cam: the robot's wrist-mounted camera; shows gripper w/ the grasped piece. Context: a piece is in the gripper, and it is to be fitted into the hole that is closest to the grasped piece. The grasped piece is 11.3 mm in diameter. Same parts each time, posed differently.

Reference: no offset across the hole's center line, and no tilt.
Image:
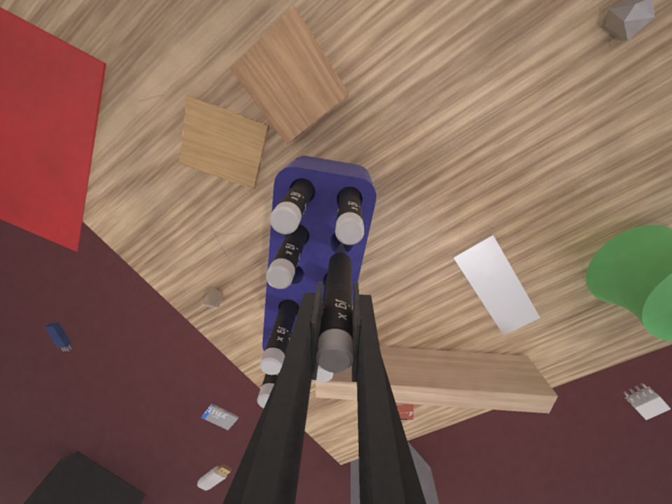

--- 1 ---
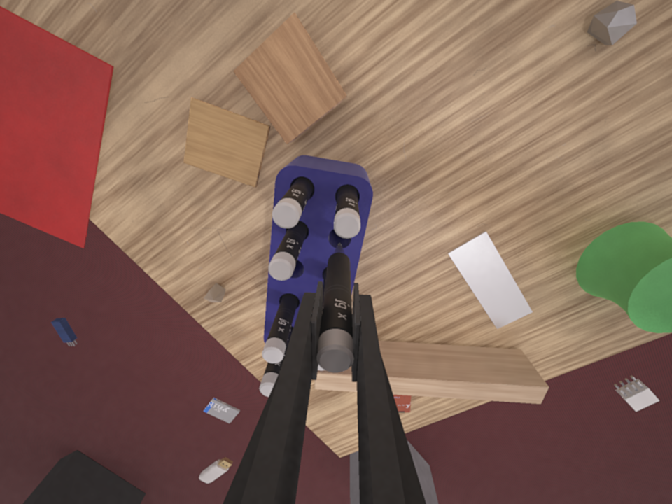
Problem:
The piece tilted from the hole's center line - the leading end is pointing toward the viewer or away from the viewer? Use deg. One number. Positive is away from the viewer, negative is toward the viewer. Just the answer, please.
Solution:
+0.1

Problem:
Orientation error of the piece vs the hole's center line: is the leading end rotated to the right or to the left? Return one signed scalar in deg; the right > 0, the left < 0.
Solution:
-0.6
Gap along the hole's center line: 9.8 mm

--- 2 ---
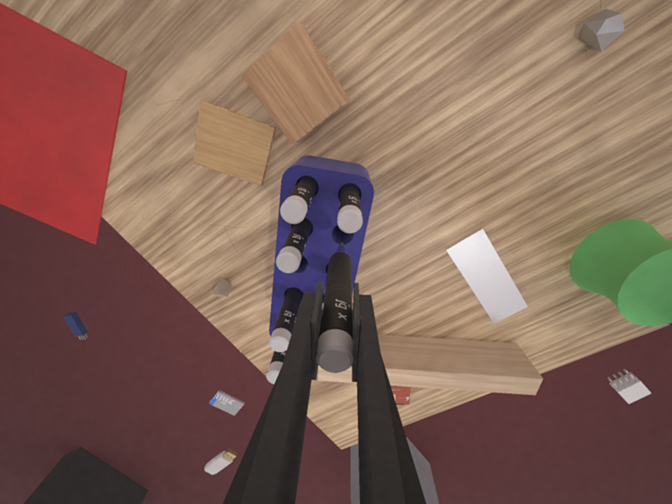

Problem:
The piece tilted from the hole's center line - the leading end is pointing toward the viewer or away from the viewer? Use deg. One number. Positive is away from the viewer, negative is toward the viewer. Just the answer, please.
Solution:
-0.2

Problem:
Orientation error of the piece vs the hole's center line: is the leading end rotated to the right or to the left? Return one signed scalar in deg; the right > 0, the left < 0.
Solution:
0.0
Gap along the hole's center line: 19.4 mm
